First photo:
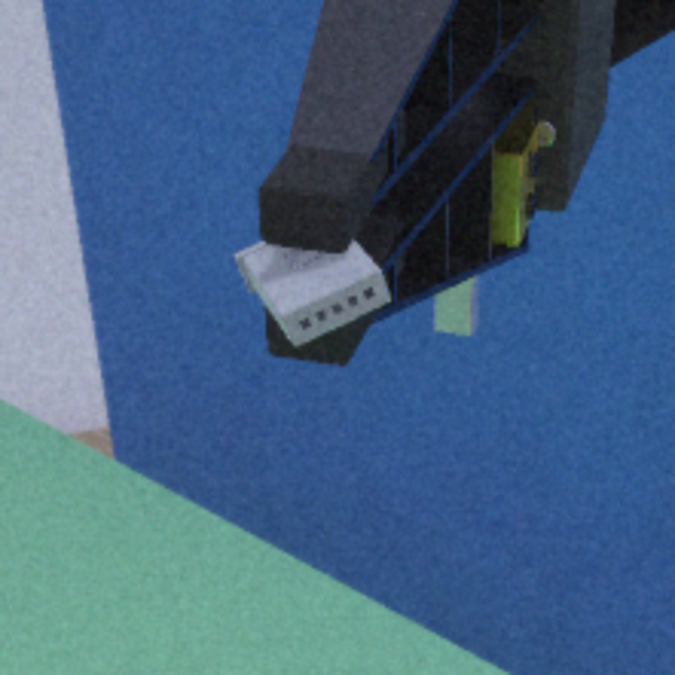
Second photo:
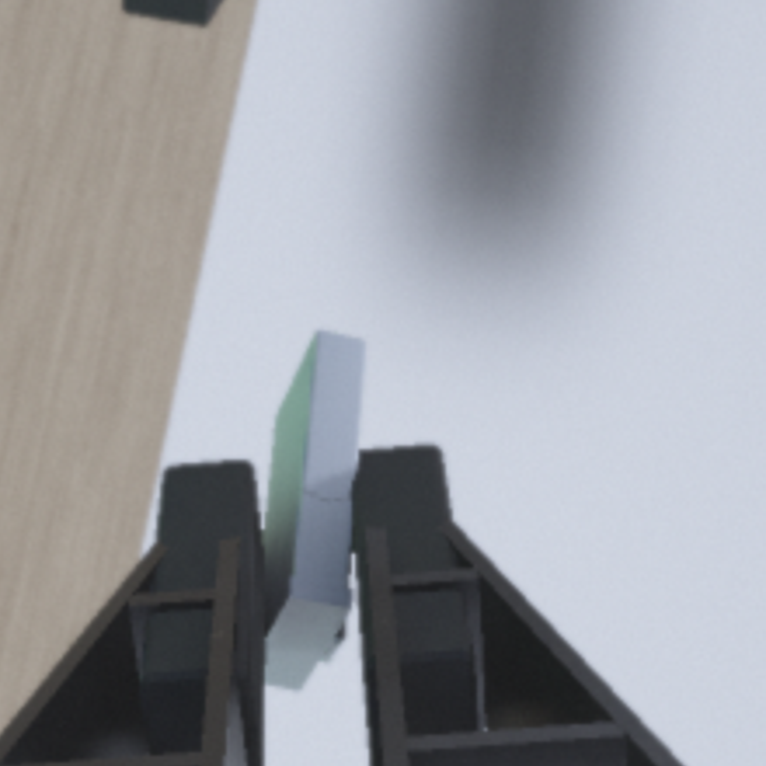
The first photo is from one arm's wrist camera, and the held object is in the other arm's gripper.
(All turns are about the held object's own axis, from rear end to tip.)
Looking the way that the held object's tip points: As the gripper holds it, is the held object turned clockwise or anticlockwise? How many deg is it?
clockwise, 19 degrees
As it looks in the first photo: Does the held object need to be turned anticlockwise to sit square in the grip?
no
